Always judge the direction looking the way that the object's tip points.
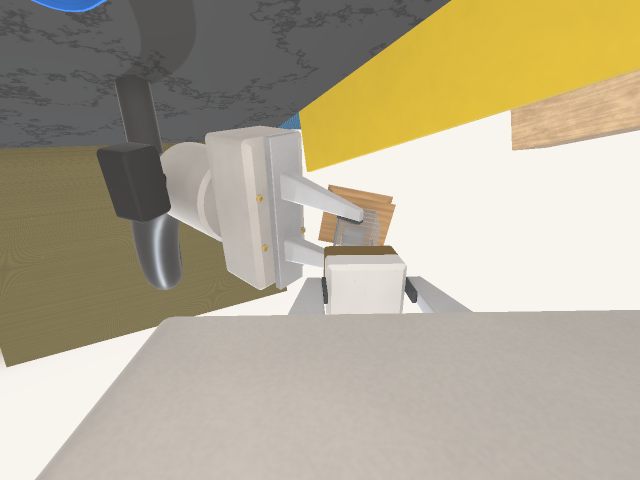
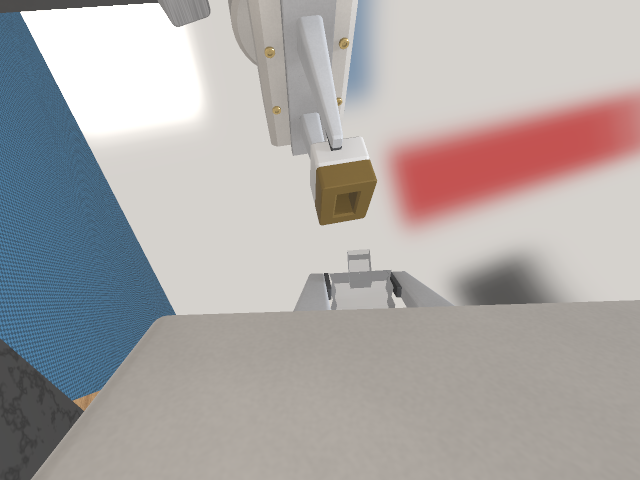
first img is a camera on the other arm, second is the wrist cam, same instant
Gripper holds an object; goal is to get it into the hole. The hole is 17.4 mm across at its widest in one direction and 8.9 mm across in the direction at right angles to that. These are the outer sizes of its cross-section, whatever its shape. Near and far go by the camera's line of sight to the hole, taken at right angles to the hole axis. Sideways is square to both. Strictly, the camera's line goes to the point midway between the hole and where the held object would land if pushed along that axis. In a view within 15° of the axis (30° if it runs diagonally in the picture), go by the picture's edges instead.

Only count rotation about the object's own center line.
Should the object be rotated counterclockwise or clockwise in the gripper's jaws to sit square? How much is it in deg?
9.7° clockwise
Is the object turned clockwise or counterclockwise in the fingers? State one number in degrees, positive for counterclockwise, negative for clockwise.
9.7
